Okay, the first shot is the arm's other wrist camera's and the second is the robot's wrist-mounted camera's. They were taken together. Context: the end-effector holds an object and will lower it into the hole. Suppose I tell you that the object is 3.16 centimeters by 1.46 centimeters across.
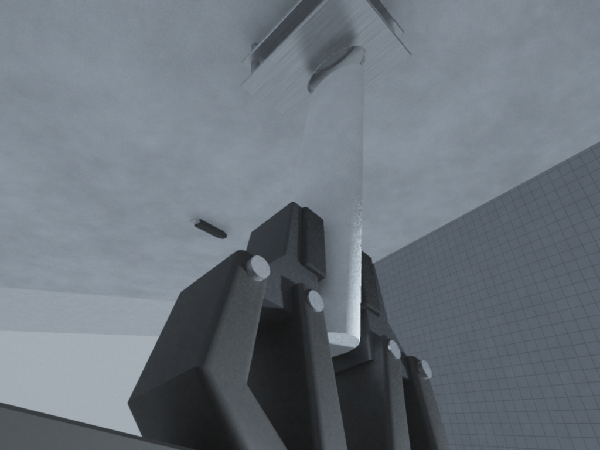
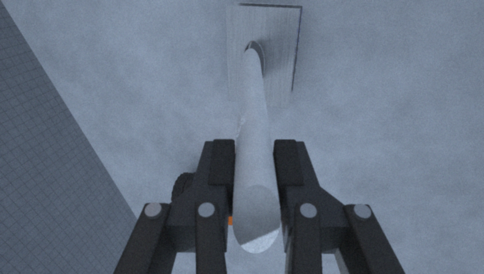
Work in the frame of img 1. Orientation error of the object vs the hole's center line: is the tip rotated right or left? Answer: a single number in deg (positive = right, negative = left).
8
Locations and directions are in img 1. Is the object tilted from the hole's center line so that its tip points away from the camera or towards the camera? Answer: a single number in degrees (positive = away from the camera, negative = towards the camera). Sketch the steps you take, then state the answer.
Tip at (336, 88)
50 mm back along its center line: (328, 153)
If it were straight, that would be at (349, 171)
The difference has a component of 18.1 px towards the camera
At about 1.52 px/mm, that's 18.1 / 1.52 = 11.9 mm
Its back end leans asin(11.9 / 50) = 14° that way, so its tip points away from the camera
Answer: 14
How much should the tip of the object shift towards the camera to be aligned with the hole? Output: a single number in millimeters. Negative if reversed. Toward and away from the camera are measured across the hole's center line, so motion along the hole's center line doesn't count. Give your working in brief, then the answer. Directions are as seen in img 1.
Img 1: tip at (336, 88), hole at (335, 72)
Img 2: tip at (250, 71), hole at (252, 65)
Let g be the gap along the axis, d the offset away from img 1's camera, and s the offset to the right in img 1
s ≈ -0.9 mm
In img 1 it looks 7.0 mm out along the axis: 0.63 g + 0.78 d = 7.0
In img 2 it looks 1.2 mm across the axis (right is positive): -1.0 d + 0.07 s = 1.2
Solving: g = 12.7 mm, d = -1.3 mm
Answer: -1.3
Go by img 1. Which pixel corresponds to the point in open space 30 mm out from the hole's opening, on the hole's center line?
(342, 115)
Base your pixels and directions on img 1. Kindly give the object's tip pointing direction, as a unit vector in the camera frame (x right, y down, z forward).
[0.13, -0.76, 0.64]
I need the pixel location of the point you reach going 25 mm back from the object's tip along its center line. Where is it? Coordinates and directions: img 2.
(250, 85)
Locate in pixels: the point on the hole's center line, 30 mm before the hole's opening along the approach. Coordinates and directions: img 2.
(241, 80)
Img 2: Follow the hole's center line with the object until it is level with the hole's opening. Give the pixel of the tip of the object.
(254, 65)
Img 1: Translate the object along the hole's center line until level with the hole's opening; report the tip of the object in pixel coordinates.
(333, 70)
